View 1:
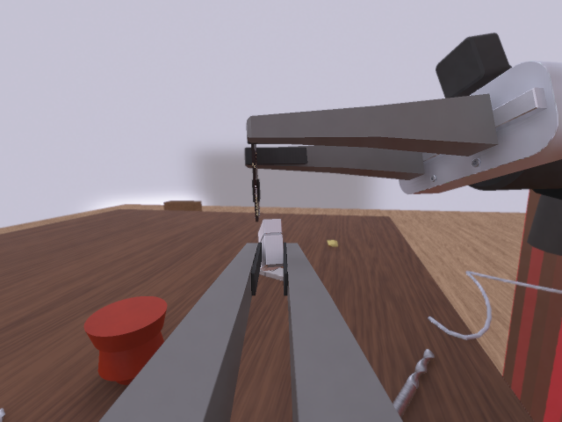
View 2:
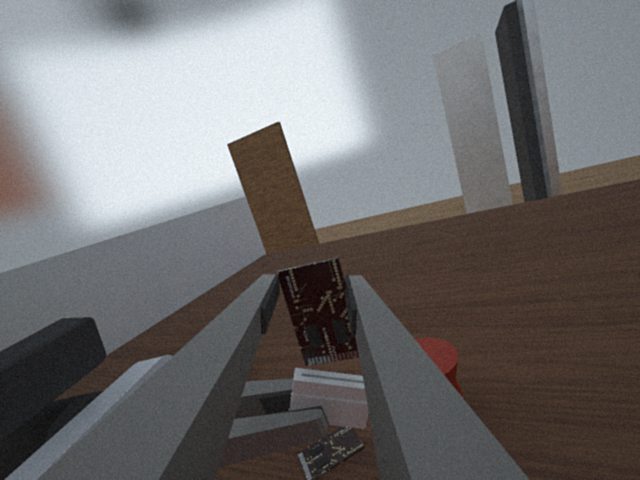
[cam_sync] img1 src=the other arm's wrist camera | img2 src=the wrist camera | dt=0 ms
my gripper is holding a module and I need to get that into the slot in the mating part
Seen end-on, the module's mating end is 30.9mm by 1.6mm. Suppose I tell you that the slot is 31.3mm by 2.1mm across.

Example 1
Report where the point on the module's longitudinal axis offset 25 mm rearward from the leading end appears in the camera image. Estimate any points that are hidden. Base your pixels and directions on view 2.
[321, 316]
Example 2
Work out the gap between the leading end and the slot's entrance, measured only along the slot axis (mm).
6.0 mm
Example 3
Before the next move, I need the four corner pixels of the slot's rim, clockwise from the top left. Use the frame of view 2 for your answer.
[301, 373], [364, 380], [365, 383], [301, 376]
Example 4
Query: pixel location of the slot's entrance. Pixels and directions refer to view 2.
[333, 378]
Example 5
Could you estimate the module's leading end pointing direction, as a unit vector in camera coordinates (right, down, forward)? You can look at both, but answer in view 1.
[0.04, 0.99, 0.14]
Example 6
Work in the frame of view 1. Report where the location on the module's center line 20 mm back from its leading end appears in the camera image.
[256, 182]
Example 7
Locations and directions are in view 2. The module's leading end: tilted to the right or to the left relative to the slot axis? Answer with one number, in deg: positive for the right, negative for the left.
23
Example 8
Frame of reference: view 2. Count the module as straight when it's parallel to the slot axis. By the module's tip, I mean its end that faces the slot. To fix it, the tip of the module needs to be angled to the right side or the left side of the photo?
It needs to be angled to the left side.
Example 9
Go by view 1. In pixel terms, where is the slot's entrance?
[268, 226]
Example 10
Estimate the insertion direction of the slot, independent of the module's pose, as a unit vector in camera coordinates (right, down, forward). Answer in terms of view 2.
[-0.13, 0.97, 0.22]
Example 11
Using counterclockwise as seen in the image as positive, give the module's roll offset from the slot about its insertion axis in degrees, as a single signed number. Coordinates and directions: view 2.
-7
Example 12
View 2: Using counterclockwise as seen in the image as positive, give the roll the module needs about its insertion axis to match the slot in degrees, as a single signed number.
7
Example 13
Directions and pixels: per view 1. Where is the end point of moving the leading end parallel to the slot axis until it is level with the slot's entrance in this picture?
[258, 227]
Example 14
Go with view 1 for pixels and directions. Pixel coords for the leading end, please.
[258, 217]
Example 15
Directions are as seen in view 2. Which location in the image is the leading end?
[334, 360]
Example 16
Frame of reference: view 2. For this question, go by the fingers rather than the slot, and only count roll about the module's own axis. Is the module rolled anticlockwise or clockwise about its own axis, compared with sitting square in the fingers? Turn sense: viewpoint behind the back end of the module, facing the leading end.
clockwise
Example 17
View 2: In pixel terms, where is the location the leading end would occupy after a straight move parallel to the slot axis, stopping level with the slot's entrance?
[333, 371]
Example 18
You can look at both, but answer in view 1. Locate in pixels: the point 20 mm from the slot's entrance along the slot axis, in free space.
[266, 194]
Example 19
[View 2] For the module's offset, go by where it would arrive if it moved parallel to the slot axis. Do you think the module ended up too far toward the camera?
No
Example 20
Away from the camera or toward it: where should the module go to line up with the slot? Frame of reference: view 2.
Toward it
